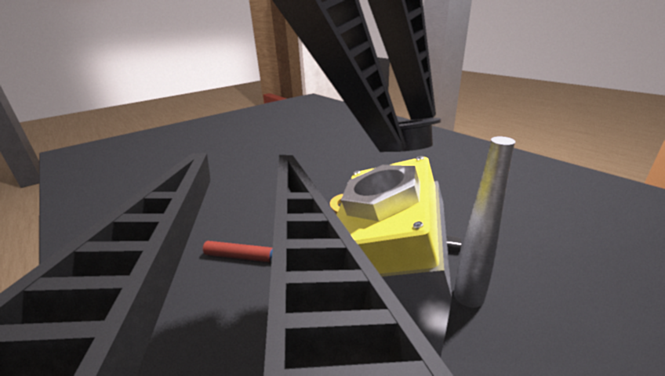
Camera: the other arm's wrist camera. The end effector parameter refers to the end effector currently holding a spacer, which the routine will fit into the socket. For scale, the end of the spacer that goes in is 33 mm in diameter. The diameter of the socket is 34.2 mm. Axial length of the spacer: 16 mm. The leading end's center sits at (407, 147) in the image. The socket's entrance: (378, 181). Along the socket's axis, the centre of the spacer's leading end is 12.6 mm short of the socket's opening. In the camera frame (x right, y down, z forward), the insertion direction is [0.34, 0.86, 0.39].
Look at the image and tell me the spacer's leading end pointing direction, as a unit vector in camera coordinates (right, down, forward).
[0.13, 0.96, 0.24]
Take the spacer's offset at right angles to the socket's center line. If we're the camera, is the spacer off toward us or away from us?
away from us
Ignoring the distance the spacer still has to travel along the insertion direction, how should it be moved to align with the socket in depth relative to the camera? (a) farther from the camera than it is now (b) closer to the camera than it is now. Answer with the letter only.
b
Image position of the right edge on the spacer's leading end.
(432, 144)
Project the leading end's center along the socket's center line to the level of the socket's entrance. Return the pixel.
(411, 164)
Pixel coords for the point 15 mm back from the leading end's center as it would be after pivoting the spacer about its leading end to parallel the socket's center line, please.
(401, 126)
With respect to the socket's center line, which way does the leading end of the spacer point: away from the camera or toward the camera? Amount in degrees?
Toward, 11°
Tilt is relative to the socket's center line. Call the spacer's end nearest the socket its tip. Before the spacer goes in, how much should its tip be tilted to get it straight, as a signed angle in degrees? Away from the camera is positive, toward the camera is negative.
+11°
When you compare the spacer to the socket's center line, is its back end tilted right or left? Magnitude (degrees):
Right, 12°
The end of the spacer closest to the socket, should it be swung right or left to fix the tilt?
It should be swung right.
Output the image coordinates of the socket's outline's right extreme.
(403, 174)
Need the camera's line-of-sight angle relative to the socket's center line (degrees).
65°
